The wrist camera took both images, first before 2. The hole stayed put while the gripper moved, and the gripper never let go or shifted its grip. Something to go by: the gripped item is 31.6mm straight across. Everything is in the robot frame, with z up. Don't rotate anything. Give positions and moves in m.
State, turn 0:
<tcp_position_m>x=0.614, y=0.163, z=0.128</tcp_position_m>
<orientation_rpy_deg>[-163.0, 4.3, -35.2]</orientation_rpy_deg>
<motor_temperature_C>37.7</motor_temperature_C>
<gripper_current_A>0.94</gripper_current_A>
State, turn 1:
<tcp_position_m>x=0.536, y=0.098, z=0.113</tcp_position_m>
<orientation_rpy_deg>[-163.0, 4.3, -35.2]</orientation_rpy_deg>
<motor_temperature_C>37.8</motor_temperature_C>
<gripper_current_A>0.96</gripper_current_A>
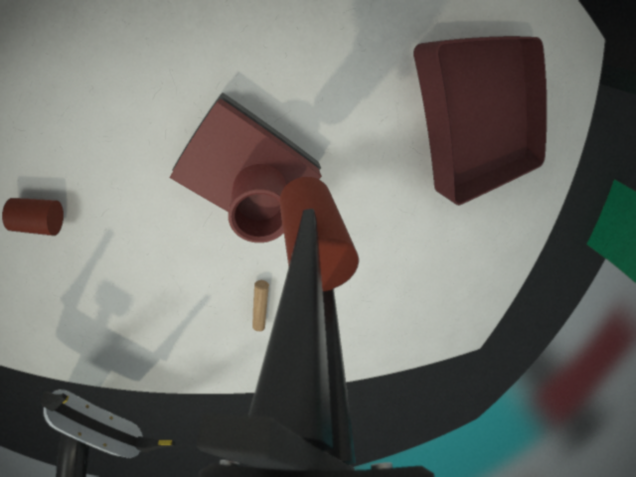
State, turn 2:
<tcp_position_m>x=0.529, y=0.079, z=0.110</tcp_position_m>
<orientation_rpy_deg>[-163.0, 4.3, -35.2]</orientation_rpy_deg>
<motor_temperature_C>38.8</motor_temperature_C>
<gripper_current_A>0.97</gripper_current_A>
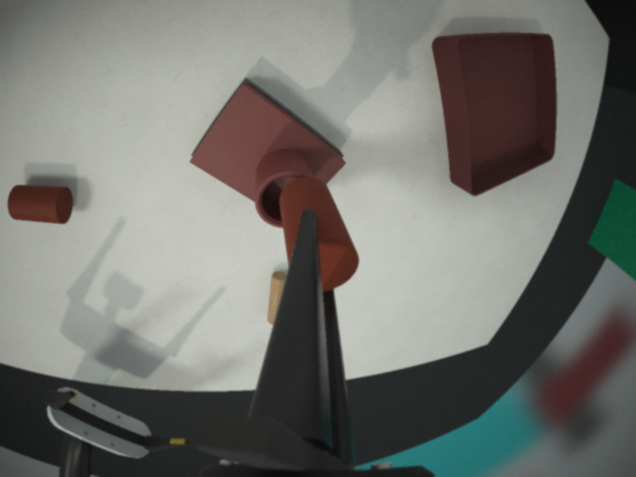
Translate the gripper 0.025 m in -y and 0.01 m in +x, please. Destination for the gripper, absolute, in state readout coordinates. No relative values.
x=0.539, y=0.054, z=0.110
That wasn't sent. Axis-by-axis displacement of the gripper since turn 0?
x=-0.085, y=-0.084, z=-0.018
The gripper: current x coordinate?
0.529
